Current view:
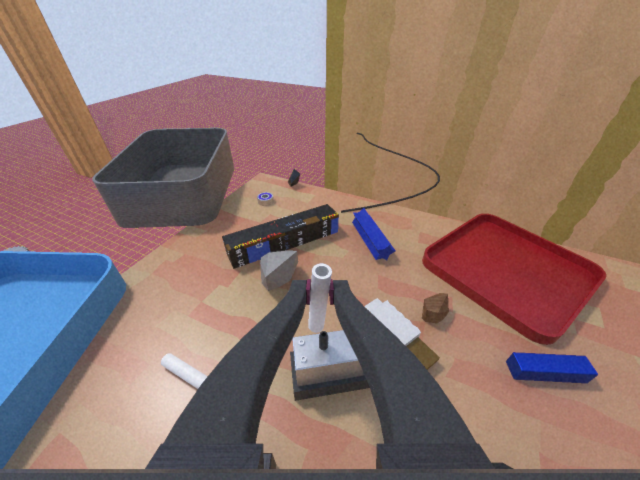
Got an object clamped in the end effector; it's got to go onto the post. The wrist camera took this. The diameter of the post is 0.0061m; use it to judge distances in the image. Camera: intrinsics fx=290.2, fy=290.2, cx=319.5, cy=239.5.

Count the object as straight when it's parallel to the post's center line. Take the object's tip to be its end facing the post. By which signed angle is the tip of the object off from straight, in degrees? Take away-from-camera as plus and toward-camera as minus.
+4°
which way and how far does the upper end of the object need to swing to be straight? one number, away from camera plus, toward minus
+4°
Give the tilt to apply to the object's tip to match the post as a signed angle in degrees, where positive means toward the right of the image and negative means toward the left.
+4°
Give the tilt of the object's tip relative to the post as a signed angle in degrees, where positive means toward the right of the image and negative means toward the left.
-4°
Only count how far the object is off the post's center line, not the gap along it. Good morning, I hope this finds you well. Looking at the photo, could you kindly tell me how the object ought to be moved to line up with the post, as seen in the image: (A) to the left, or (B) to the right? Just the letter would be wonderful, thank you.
B
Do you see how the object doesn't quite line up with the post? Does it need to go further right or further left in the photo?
It needs to go further right.
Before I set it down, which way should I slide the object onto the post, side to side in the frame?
Right
